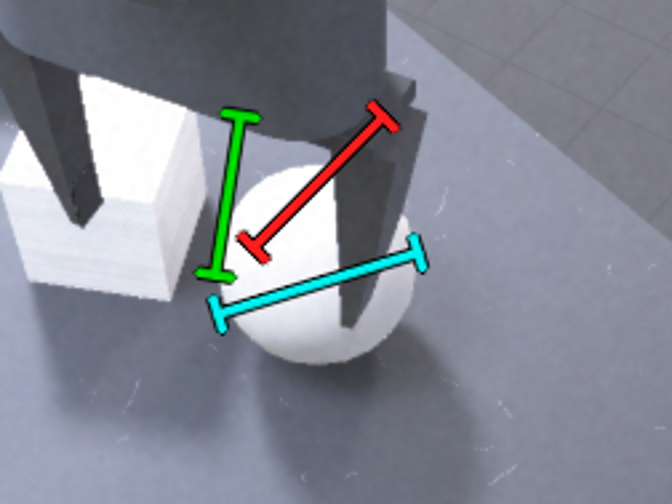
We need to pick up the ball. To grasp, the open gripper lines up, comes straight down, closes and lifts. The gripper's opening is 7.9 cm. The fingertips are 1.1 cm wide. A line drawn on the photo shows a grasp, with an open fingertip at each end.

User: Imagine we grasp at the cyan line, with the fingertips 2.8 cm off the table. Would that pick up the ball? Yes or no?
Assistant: Yes
